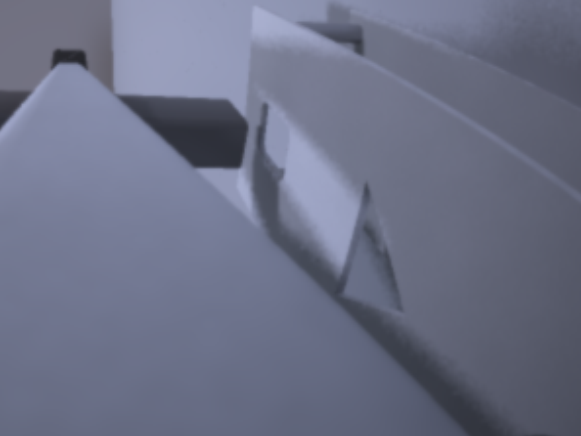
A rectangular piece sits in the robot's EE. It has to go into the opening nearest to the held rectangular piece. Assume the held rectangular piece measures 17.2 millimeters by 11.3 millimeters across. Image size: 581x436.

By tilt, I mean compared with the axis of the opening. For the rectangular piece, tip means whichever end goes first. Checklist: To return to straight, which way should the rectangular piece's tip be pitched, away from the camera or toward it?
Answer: The tip should be pitched 3° toward the camera.

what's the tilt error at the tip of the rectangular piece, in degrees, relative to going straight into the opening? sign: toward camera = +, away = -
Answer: -3°

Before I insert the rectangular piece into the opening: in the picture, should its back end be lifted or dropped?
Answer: Dropped

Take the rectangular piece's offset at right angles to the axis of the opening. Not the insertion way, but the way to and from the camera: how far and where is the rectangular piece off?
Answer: 4.2 mm too far from the camera

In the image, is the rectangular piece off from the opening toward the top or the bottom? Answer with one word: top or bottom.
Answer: top

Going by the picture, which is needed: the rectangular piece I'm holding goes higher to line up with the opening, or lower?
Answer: lower

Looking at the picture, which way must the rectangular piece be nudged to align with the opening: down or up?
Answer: Down
